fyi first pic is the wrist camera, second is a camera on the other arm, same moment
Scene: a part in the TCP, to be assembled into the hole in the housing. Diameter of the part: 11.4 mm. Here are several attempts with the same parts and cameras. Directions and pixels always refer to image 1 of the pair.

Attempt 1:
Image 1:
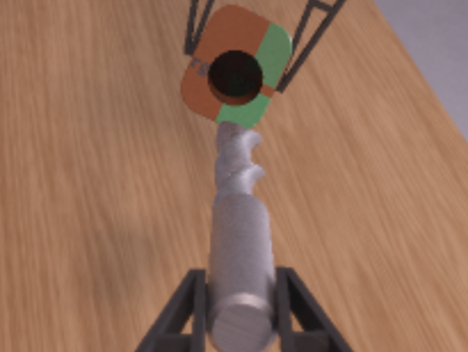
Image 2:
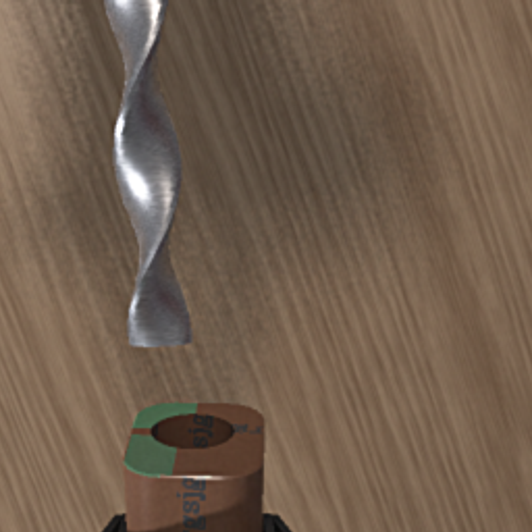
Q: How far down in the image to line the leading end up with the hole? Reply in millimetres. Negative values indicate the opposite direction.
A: -13.3
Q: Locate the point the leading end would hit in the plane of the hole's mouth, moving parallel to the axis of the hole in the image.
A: (238, 129)

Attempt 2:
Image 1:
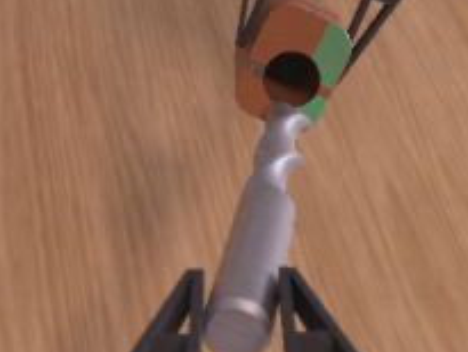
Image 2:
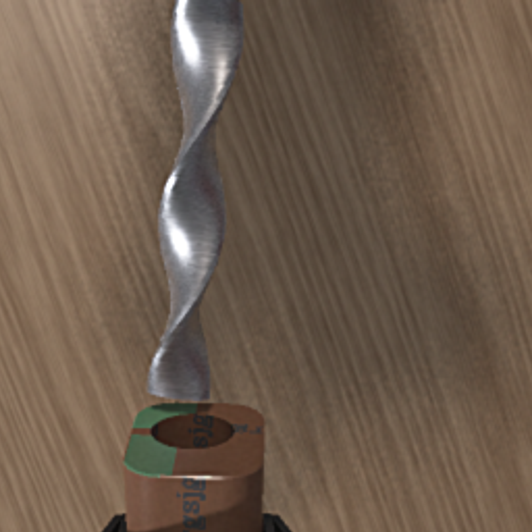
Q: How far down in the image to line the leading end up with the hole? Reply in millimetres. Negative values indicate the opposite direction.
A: -8.4
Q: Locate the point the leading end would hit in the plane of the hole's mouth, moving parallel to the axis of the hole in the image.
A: (289, 112)

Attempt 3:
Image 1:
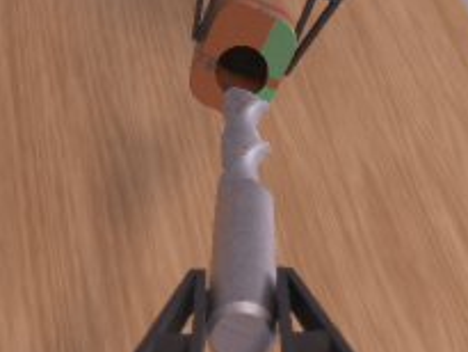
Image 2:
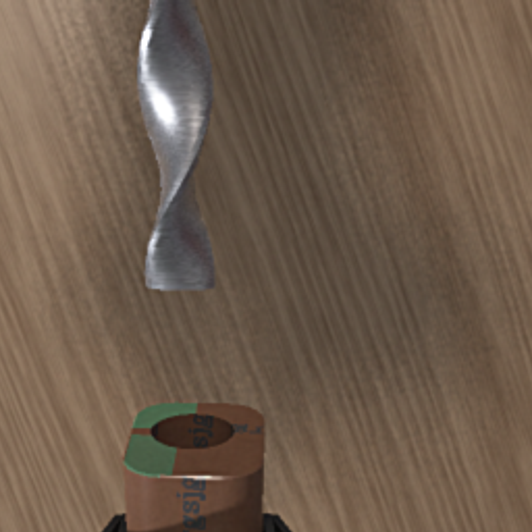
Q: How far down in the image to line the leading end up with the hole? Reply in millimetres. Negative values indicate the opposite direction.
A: -1.6
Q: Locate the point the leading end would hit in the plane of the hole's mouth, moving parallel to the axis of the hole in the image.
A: (246, 77)
